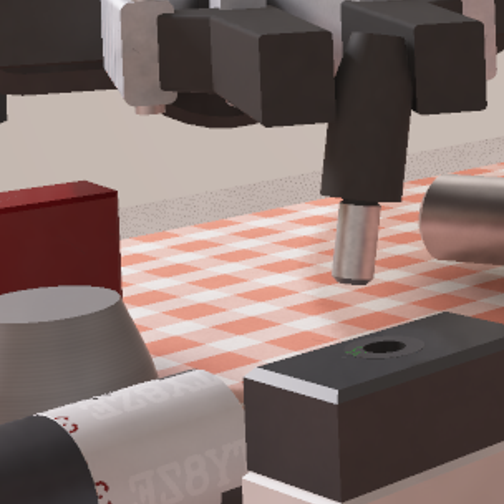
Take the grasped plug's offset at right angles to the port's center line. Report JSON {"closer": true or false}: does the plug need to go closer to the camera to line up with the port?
{"closer": false}

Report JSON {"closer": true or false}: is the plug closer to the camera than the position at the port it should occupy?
{"closer": true}

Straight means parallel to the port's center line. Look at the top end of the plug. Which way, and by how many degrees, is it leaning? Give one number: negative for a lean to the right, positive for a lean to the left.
-8°

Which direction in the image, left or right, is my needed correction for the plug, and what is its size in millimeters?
Right, 3.9 mm

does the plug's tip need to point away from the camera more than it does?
yes

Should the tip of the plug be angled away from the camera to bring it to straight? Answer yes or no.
yes
